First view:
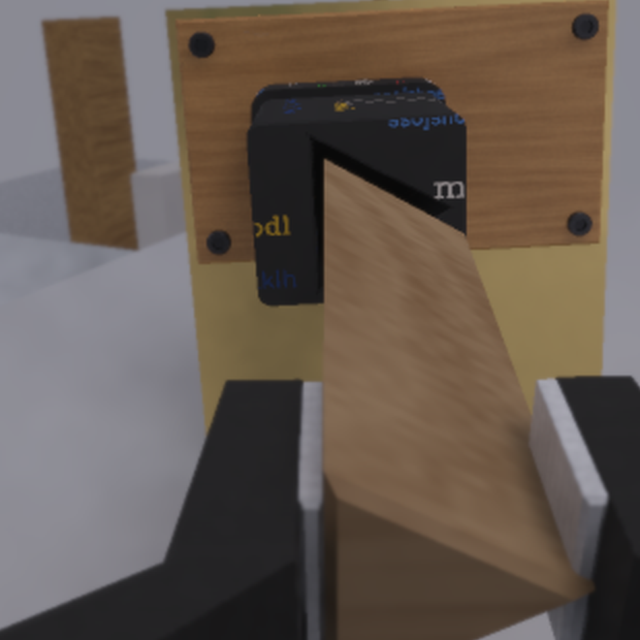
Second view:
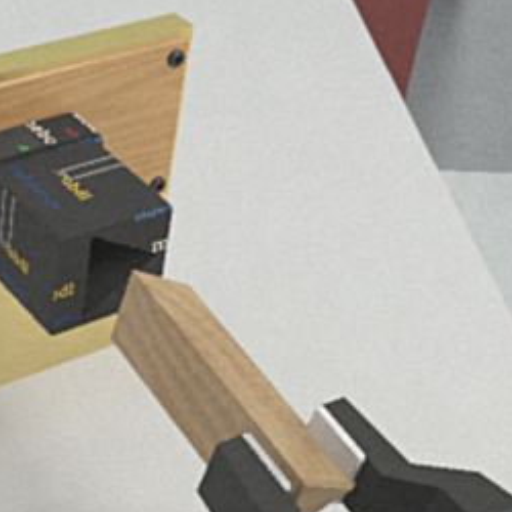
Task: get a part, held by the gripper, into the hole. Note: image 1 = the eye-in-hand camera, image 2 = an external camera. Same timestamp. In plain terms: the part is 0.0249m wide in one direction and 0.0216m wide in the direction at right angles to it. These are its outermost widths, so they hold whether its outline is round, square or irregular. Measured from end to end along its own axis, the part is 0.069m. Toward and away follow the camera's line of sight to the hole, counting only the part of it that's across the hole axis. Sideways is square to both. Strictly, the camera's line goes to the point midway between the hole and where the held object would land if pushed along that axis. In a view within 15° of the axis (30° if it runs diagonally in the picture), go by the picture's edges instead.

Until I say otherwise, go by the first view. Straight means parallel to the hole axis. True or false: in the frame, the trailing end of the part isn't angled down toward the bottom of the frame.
False
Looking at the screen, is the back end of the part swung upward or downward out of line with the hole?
downward
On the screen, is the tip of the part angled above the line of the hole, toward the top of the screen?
Yes
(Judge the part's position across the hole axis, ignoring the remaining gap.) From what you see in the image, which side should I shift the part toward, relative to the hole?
The left
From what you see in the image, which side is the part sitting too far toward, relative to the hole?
The right
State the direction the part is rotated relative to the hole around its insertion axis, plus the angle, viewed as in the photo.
clockwise, 2°
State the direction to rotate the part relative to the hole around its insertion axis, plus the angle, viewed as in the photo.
counterclockwise, 2°
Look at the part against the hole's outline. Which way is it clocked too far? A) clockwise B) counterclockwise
A
